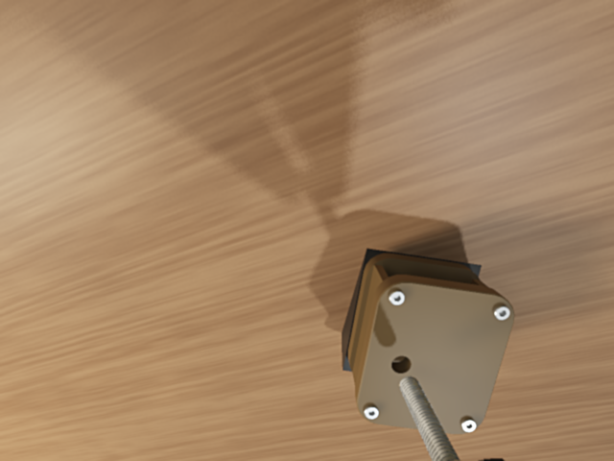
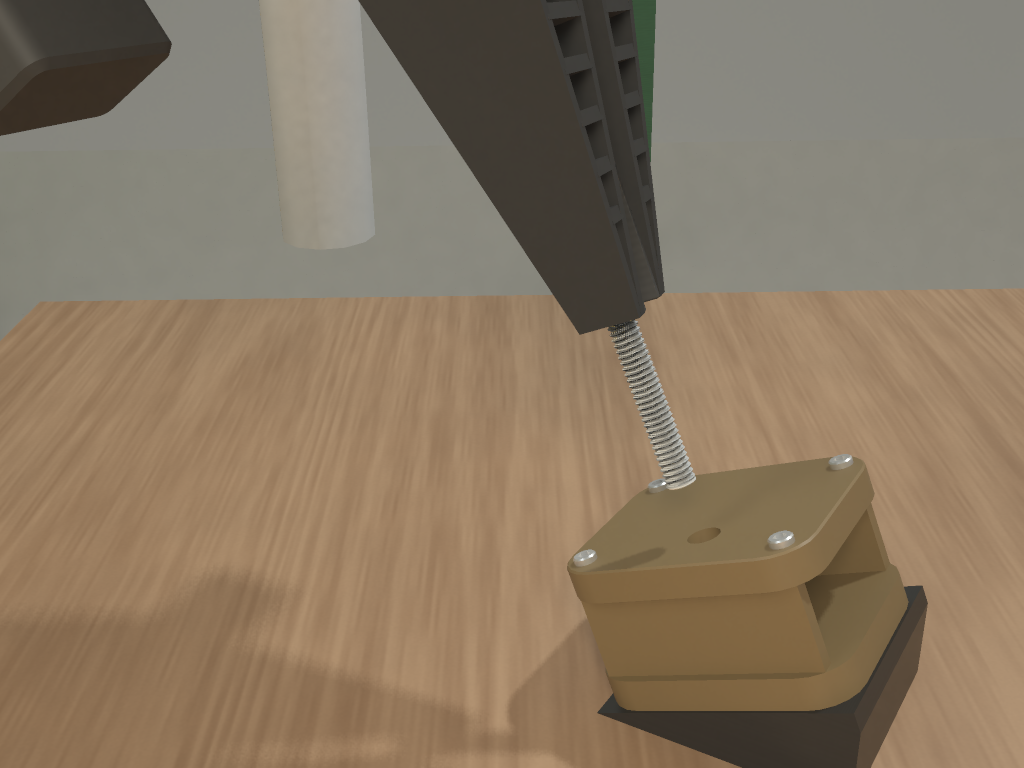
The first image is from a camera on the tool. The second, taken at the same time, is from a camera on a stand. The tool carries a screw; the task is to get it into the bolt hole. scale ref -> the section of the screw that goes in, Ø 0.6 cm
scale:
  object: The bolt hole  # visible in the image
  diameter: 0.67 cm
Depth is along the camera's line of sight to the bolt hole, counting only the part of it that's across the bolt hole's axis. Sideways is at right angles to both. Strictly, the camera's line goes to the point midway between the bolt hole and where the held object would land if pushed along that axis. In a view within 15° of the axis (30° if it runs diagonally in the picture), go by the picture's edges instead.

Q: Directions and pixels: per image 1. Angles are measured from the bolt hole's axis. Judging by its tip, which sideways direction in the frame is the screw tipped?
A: Left
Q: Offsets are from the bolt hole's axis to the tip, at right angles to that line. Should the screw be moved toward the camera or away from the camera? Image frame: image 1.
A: away from the camera
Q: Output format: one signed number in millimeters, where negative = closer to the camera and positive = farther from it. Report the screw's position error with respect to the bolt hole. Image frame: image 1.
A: -0.7
